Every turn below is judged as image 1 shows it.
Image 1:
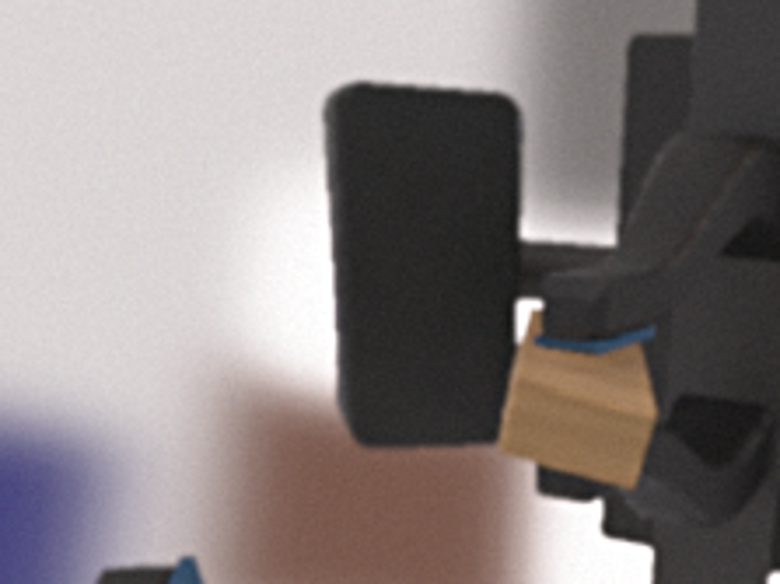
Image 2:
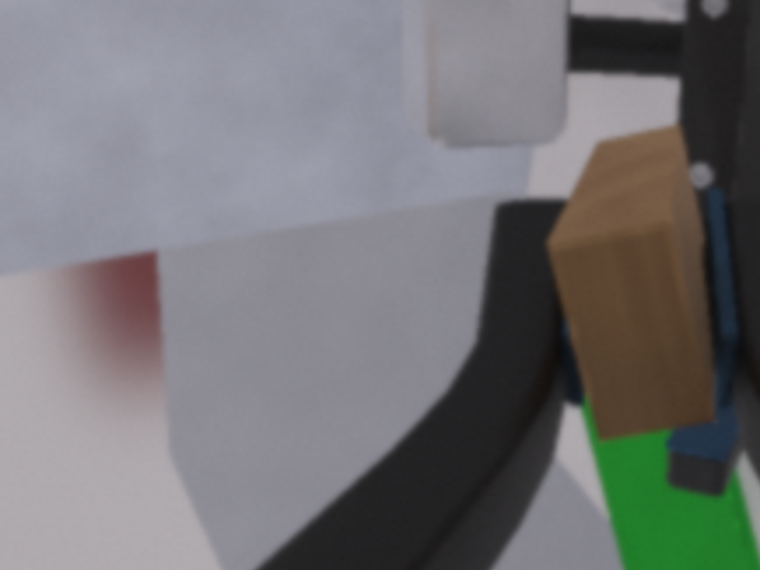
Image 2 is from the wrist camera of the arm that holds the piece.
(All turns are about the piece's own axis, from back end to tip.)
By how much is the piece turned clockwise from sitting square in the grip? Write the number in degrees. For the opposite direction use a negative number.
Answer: 13
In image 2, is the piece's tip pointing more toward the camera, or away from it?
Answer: away
